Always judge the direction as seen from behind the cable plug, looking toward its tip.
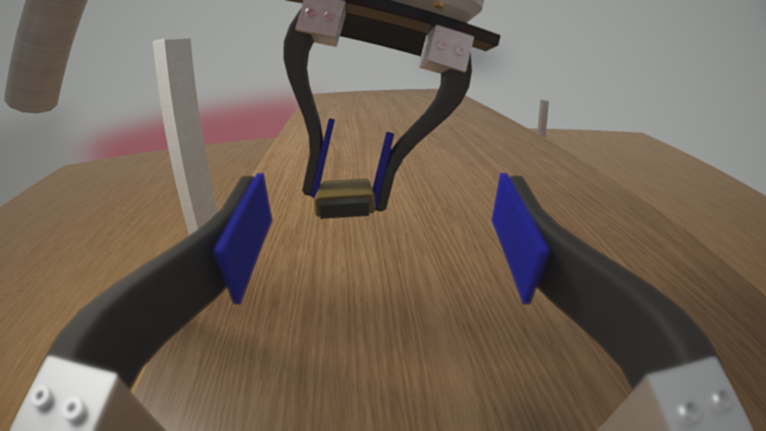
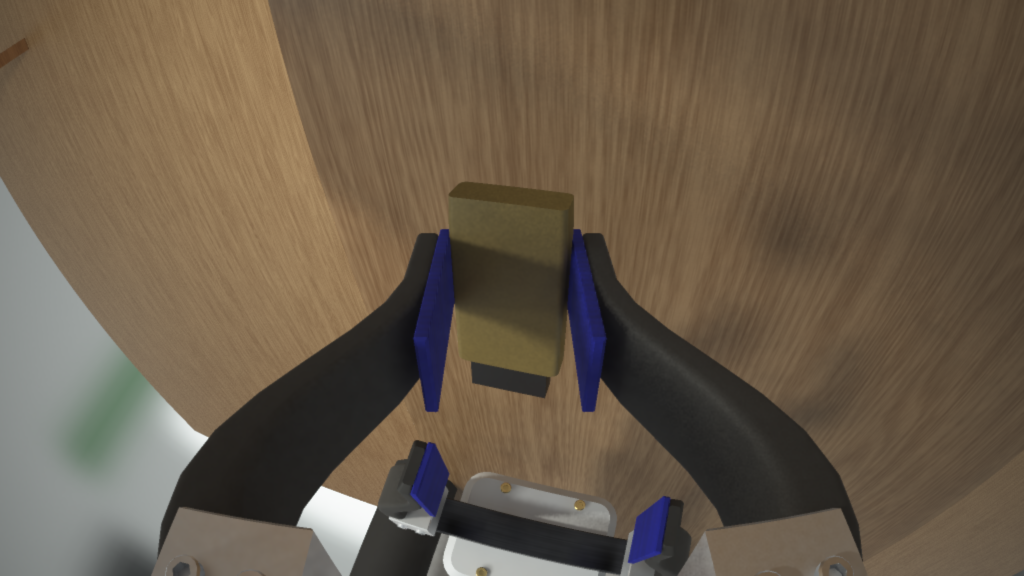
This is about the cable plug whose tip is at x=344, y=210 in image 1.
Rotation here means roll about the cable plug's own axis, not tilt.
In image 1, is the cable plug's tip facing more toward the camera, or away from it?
Toward

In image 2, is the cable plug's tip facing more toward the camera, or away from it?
Away

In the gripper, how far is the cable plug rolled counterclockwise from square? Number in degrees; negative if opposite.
-16
